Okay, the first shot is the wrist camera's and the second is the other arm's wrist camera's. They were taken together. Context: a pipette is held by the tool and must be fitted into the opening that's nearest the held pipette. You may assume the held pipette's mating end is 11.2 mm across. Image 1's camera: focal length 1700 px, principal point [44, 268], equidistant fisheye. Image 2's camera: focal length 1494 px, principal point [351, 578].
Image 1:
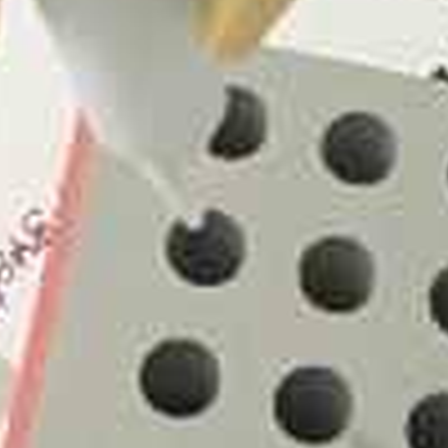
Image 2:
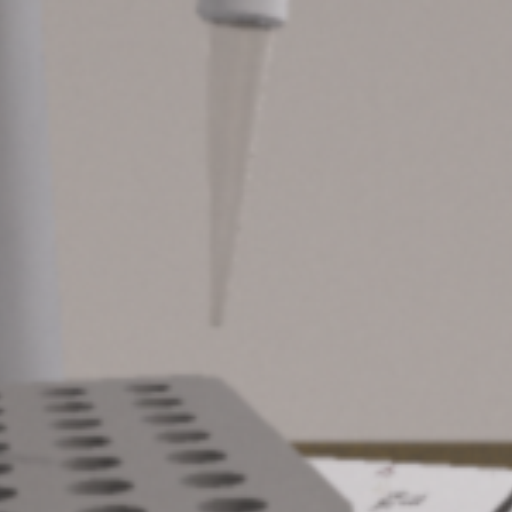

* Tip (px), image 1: [194, 220]
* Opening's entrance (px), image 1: [206, 247]
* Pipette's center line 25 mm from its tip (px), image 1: [176, 165]
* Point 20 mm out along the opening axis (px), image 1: [213, 211]
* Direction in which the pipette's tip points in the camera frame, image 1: [0.16, 0.23, 0.96]
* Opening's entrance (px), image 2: [212, 479]
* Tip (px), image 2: [216, 323]
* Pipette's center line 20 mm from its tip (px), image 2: [226, 205]
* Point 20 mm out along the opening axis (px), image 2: [208, 365]
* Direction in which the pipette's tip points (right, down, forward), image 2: [-0.10, 0.97, 0.24]
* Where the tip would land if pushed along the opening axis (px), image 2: [222, 474]
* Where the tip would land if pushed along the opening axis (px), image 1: [185, 268]
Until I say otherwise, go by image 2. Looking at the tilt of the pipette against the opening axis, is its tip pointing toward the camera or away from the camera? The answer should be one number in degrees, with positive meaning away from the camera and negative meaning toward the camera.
-3
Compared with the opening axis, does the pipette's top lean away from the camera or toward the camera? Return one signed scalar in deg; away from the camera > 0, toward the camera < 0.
3
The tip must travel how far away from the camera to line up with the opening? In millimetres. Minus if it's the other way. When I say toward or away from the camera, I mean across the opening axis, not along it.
-3.9
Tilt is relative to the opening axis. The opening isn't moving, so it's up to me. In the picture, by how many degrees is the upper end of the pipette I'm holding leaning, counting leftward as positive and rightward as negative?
-7°
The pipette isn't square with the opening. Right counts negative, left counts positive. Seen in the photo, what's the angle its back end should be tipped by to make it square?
7°
